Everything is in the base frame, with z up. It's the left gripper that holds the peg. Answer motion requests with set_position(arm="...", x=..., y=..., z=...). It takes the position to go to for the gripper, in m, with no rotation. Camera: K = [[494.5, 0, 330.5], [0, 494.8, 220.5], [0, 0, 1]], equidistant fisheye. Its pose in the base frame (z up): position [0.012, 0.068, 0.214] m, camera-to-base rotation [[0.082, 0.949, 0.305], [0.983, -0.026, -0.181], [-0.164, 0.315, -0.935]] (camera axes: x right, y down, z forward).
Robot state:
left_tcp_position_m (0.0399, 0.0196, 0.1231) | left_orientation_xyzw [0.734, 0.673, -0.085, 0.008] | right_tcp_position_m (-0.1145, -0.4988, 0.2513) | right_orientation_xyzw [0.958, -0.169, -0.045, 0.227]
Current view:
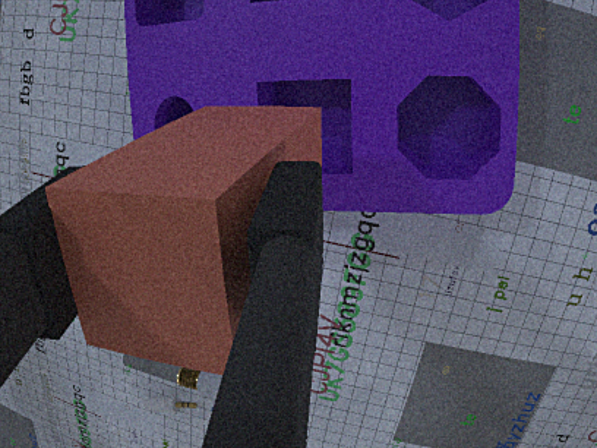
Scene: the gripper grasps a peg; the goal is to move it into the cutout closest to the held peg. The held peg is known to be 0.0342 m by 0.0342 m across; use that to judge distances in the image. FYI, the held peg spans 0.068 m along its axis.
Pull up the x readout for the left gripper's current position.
0.0399

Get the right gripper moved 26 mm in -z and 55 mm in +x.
set_position(arm="right", x=-0.0595, y=-0.4988, z=0.2253)

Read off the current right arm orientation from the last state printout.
[0.958, -0.169, -0.045, 0.227]
